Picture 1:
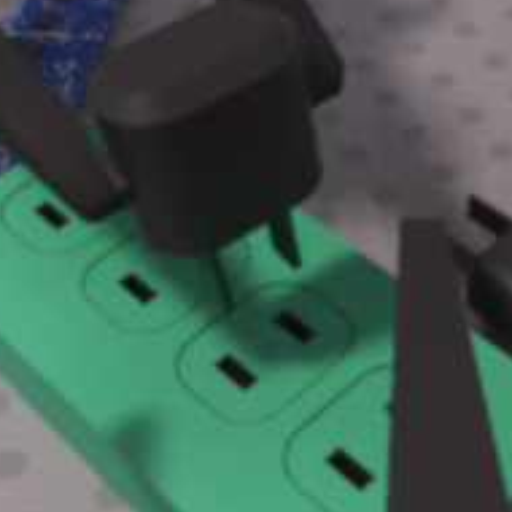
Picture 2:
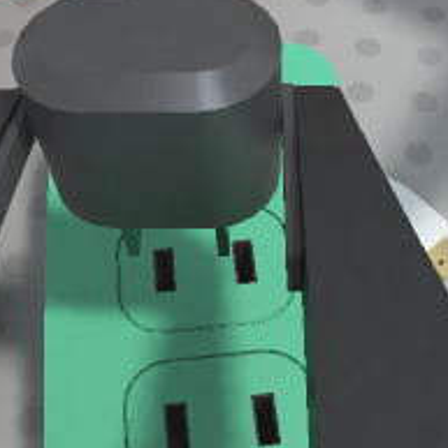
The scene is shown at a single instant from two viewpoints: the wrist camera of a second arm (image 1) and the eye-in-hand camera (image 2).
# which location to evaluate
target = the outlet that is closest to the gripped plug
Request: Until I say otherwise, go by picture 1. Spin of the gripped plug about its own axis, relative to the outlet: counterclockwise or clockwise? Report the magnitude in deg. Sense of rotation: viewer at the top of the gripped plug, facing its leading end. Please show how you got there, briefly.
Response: Across its leading end, its midline runs from (216, 302) to (291, 257)
Matched to the outlet, that would run from (219, 304) to (288, 254)
So it's rolled about 7° clockwise
Final answer: Clockwise, 7 deg
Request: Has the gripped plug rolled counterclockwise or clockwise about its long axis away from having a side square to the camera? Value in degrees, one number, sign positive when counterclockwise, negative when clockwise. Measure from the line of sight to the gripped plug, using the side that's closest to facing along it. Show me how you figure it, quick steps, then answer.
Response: Across its leading end, its midline runs from (216, 302) to (291, 257)
Square to the camera, that would run from (210, 290) to (298, 267)
So it's rolled about 22° counterclockwise
Final answer: +22
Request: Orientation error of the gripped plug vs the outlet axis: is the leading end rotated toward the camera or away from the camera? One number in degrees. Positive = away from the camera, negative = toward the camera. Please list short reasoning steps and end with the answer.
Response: If it were straight, the gripped plug would be seen about 43° from end-on
It's seen about 45° from end-on
Its top leans 45 - 43 = 2° away from the camera, so its leading end points toward the camera
Final answer: -2
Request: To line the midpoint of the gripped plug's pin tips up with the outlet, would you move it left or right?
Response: Left
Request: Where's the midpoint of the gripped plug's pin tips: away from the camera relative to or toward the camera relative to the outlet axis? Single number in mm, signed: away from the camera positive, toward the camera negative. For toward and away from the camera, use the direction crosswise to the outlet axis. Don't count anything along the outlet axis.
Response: +3.7
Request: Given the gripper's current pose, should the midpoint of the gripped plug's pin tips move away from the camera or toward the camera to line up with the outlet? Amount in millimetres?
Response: Toward, 3.7 mm
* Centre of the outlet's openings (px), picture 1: (265, 348)
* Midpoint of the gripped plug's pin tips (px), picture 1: (254, 279)
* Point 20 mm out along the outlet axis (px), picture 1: (245, 268)
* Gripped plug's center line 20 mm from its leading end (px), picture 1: (228, 183)
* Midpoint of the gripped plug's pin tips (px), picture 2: (180, 238)
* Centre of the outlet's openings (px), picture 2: (204, 265)
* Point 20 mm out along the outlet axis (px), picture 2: (193, 194)
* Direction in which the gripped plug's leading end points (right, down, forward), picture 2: [0.00, 0.65, 0.76]
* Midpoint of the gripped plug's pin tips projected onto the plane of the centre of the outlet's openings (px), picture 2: (188, 282)
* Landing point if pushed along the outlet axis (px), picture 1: (267, 330)
